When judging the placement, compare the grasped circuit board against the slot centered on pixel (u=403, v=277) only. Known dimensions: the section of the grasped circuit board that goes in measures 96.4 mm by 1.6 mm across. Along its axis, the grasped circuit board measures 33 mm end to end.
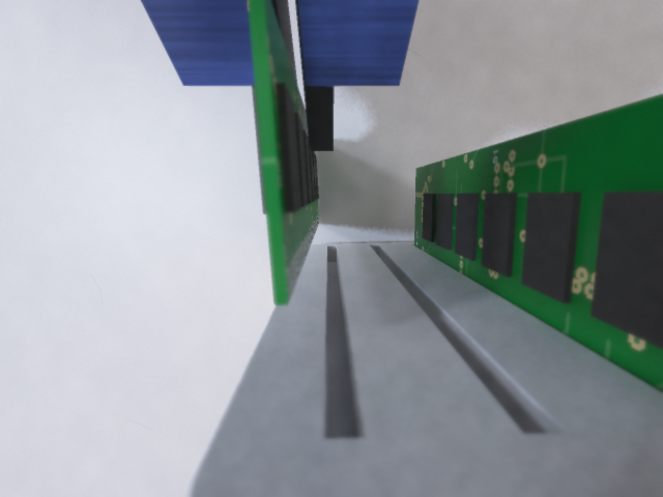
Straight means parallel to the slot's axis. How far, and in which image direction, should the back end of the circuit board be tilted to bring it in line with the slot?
2° to the right
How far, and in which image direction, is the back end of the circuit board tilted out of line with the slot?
2° to the left
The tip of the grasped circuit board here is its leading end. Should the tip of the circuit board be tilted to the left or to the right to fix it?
The tip should be tilted to the left.
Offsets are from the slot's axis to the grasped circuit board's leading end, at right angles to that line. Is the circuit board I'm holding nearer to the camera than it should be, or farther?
It's farther than it should be.
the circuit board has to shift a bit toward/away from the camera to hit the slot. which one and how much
toward, 10.3 mm
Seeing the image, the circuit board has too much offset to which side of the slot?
The left
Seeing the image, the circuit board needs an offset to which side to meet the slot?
The right
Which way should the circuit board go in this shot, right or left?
It should go right.
